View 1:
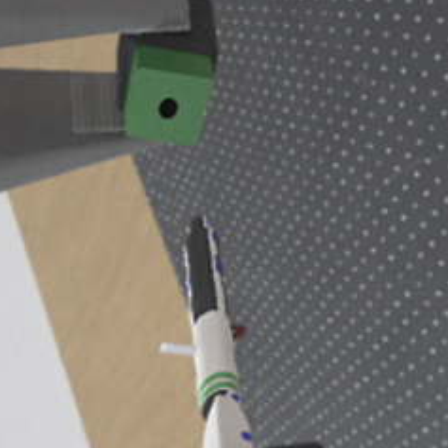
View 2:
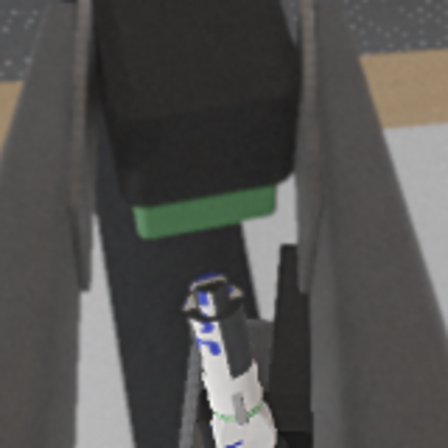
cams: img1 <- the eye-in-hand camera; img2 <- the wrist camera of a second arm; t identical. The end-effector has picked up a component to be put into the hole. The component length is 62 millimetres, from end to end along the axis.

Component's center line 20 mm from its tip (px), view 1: [210, 319]
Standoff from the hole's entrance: 28.6 mm
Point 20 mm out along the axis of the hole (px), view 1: [173, 190]
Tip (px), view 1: [198, 224]
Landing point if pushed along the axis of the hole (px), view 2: [207, 145]
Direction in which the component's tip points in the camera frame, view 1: [-0.08, -0.75, 0.66]
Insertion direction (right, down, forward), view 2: [-0.01, -0.59, -0.80]
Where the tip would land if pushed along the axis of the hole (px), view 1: [188, 102]
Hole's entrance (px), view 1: [168, 108]
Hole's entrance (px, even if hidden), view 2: [196, 173]
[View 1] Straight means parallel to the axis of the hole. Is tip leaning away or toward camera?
away
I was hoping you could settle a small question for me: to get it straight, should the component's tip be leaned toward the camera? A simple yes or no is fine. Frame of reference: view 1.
Yes
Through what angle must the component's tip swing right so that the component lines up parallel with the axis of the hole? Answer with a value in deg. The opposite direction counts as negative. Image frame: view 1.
1
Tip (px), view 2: [208, 283]
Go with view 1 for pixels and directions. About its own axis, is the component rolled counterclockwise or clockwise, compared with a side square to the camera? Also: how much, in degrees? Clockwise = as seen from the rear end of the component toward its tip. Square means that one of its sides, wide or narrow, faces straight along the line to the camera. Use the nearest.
19° clockwise
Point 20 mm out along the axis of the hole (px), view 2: [198, 272]
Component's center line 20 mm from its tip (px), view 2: [226, 357]
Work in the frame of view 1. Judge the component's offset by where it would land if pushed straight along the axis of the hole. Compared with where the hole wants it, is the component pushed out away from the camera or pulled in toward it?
Pulled in
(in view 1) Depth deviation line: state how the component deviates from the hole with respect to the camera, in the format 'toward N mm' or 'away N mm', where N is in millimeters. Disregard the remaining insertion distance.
toward 0.9 mm
